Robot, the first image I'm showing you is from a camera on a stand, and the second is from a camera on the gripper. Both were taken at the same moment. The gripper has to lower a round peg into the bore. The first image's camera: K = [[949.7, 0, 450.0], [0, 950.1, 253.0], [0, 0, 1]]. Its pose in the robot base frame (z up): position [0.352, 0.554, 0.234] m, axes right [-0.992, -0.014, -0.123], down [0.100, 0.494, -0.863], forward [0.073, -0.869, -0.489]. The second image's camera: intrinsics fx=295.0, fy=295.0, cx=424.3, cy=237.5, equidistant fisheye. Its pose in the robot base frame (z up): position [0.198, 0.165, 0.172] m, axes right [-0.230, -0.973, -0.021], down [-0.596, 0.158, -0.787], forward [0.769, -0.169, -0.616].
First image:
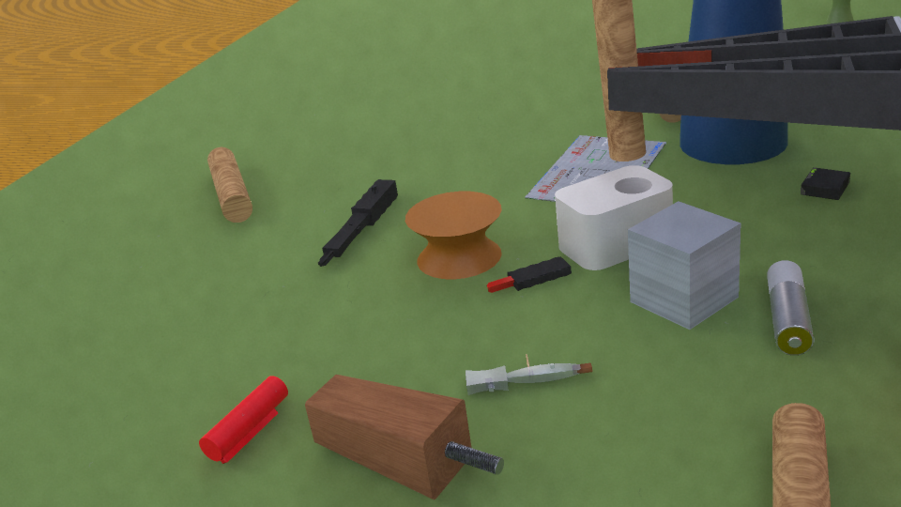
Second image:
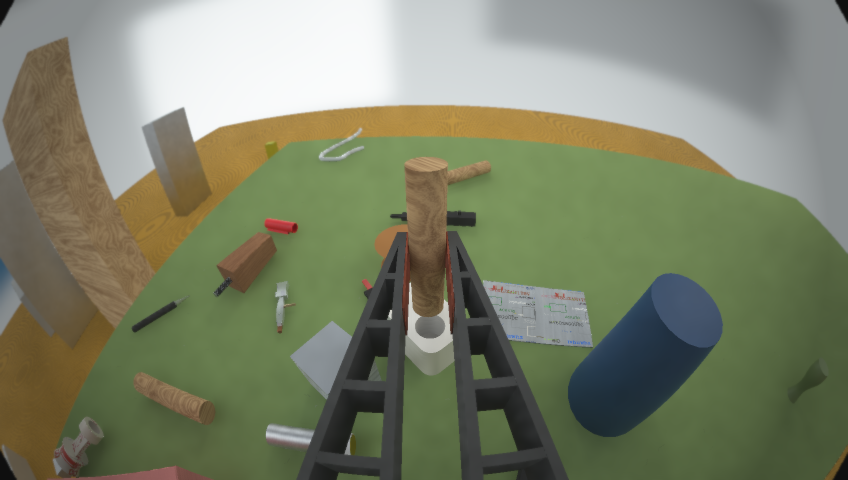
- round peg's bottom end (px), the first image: (627, 153)
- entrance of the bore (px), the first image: (633, 185)
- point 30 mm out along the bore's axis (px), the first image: (631, 127)
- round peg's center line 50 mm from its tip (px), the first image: (617, 51)
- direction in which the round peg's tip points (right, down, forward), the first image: [0.18, 0.87, 0.47]
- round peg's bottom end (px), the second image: (428, 305)
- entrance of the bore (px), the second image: (430, 326)
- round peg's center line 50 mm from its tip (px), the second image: (427, 227)
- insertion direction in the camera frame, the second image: [0.02, 0.79, 0.62]
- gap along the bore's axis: 17 mm
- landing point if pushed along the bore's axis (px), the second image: (428, 323)
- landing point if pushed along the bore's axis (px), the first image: (628, 186)
